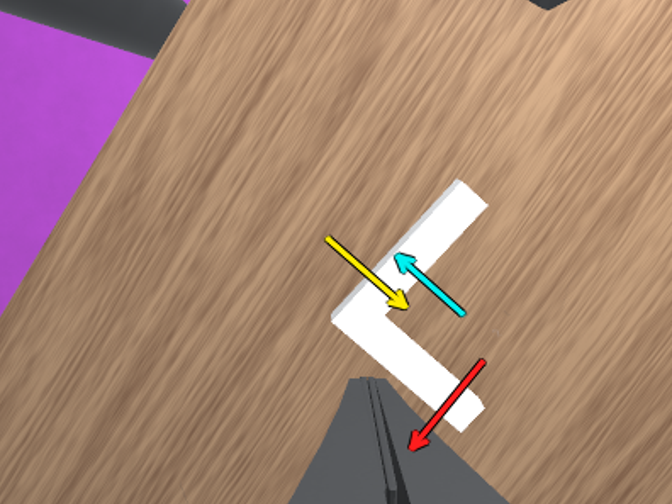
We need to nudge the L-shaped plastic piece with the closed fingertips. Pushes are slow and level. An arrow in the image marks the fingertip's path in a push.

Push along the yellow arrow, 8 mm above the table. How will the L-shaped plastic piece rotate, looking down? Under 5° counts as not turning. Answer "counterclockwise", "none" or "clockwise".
none
